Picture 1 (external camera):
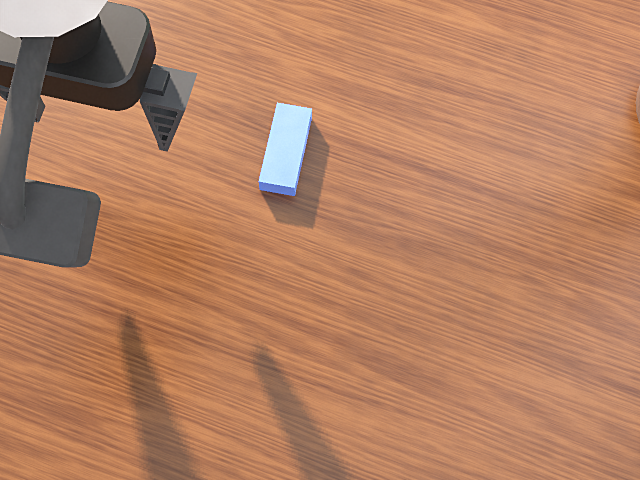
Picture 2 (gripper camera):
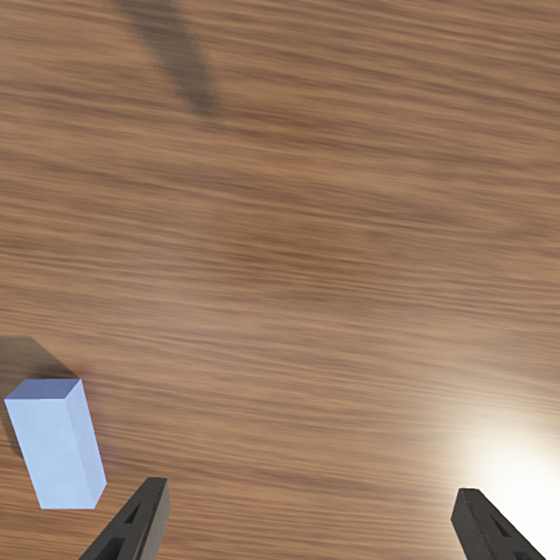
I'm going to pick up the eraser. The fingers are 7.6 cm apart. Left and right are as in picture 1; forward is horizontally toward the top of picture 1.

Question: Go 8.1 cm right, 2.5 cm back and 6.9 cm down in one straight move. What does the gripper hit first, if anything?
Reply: The table
